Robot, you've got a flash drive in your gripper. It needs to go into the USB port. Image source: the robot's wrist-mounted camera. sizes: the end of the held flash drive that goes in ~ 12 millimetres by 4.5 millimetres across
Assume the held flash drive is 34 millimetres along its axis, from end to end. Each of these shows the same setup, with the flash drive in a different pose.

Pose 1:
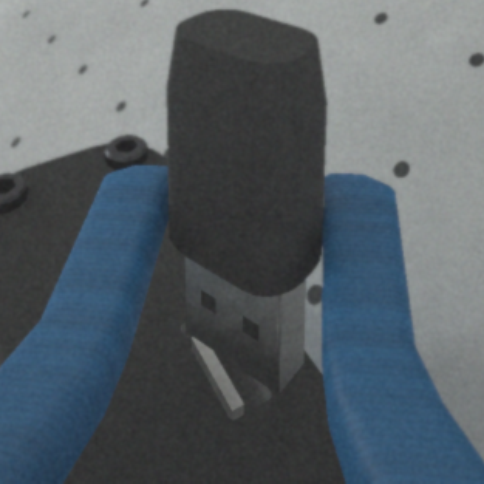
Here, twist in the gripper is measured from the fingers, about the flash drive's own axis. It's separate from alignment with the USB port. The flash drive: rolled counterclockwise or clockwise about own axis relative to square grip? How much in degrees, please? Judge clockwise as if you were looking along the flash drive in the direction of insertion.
32° clockwise
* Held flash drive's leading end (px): [243, 347]
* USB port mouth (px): [223, 359]
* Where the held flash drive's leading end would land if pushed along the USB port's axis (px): [242, 386]

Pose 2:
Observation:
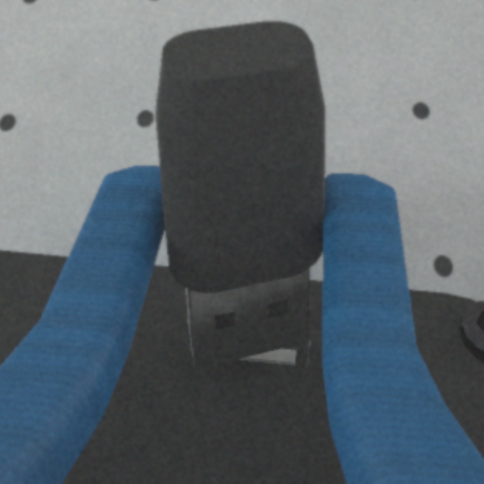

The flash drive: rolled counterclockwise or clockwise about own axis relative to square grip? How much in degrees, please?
18° counterclockwise
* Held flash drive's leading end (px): [248, 337]
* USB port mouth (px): [251, 338]
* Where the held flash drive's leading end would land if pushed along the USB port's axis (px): [248, 352]

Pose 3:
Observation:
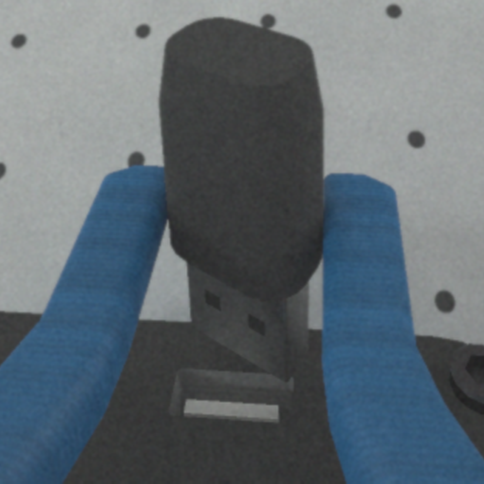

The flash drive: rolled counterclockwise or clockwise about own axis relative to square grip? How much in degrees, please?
28° clockwise
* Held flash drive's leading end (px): [248, 337]
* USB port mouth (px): [232, 394]
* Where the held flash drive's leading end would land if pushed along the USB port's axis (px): [250, 375]

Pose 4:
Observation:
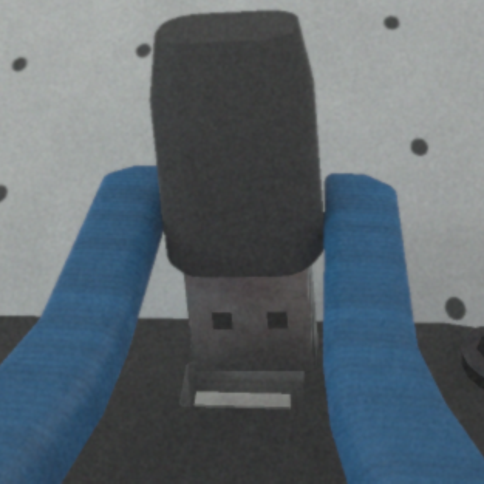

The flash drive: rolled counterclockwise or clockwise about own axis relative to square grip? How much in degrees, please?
0°
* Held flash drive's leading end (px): [257, 354]
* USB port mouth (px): [242, 384]
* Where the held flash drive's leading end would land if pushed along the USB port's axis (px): [259, 390]

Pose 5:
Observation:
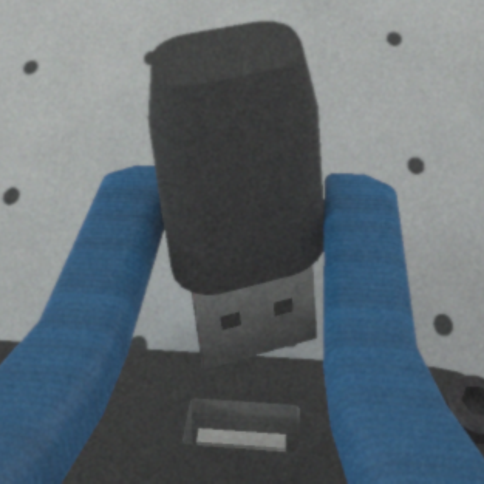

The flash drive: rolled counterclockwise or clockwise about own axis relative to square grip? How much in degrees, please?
18° counterclockwise
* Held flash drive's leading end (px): [256, 335]
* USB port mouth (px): [242, 424]
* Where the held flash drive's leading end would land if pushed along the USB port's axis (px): [259, 422]

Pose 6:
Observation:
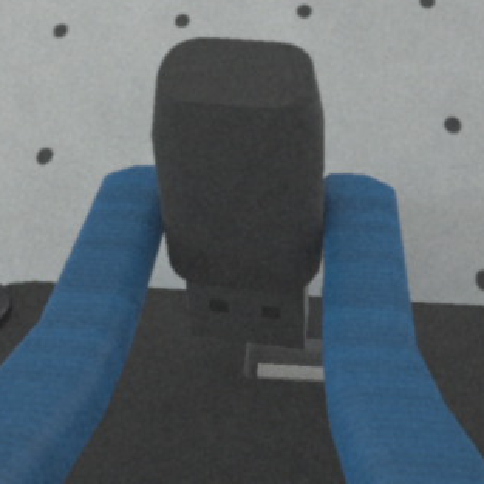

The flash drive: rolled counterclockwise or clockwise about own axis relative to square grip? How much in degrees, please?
4° clockwise
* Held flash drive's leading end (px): [250, 322]
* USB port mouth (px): [302, 358]
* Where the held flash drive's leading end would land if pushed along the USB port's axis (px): [251, 355]

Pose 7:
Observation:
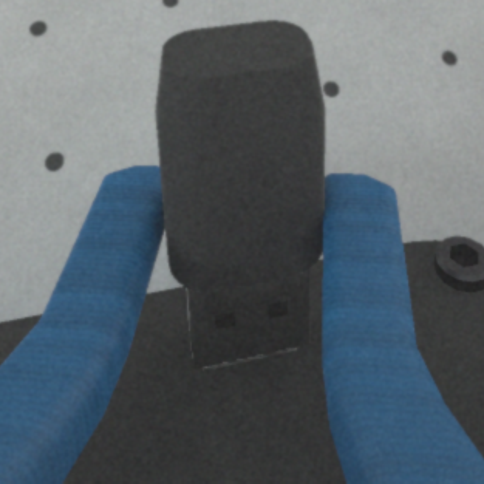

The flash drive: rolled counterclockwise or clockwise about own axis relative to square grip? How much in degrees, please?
17° counterclockwise
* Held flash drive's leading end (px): [249, 338]
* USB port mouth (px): [247, 338]
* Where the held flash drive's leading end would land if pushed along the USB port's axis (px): [249, 339]
